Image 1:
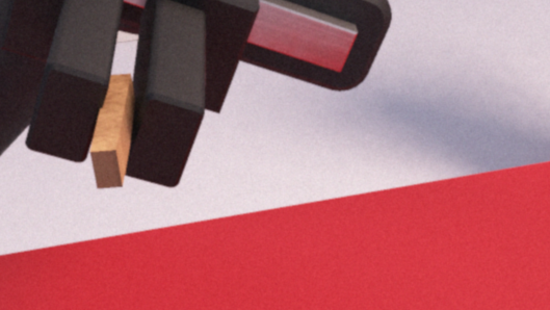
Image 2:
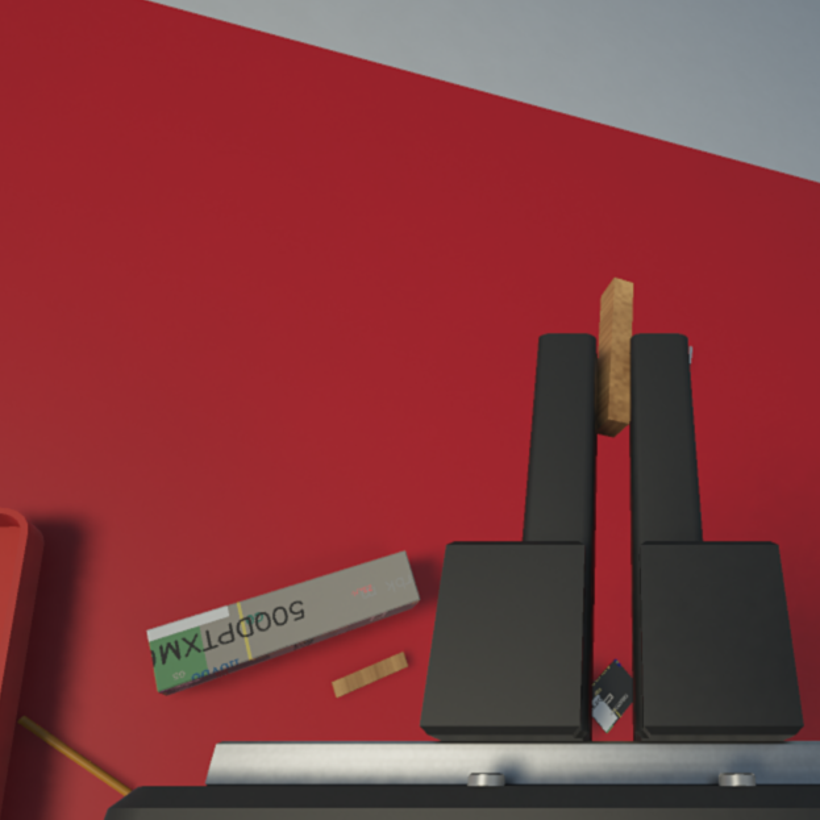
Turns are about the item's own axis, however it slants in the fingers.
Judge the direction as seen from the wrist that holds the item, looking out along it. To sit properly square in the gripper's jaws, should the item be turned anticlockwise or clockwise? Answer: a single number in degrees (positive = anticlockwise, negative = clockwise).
+24

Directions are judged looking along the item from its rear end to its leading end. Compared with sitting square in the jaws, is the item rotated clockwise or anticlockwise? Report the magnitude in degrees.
clockwise, 24°

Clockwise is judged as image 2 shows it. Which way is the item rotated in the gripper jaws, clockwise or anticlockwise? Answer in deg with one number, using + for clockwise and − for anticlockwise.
+24
